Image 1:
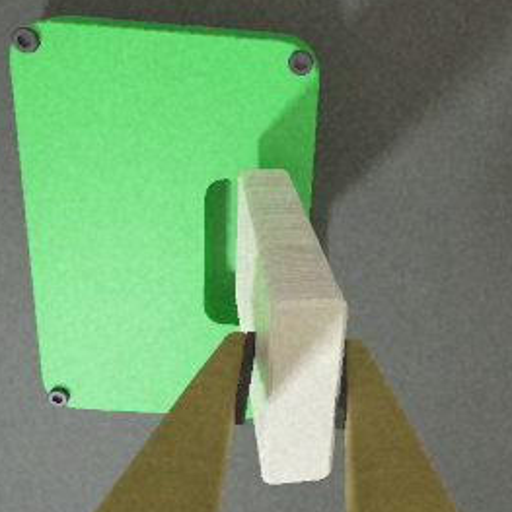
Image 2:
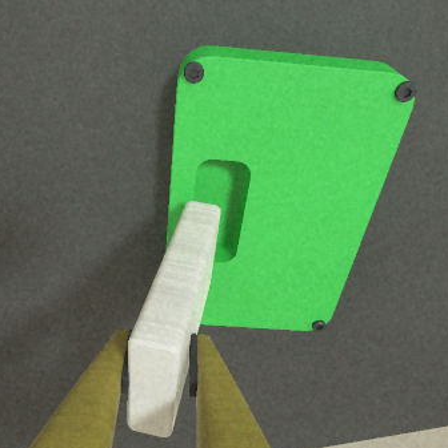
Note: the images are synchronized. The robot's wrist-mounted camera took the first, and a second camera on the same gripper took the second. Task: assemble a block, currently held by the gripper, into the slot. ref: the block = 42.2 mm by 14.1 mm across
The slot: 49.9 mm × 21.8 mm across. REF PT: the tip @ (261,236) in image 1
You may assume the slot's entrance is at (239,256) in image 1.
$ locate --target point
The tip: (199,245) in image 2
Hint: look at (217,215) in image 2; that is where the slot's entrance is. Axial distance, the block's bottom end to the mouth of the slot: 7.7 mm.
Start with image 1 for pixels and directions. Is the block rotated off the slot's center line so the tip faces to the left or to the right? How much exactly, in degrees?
Left, 11.0 degrees
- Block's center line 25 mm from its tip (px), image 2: (186,283)
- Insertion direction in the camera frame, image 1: [-0.02, -0.37, 0.93]
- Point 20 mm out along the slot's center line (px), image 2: (219,243)

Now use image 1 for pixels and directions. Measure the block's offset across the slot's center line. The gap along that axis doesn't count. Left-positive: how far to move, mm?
4.7 mm

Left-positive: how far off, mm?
-4.7 mm
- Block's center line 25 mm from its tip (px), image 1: (271,275)

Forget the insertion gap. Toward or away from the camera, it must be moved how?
Away from the camera

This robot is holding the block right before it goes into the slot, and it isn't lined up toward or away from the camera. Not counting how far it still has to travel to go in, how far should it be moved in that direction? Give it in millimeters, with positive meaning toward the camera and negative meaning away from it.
-11.8 mm
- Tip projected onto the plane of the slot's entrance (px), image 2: (198,234)
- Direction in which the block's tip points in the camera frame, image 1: [-0.21, -0.38, 0.90]
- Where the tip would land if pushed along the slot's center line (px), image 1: (263,225)

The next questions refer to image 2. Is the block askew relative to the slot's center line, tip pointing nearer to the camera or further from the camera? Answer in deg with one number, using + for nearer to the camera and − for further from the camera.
-1.8
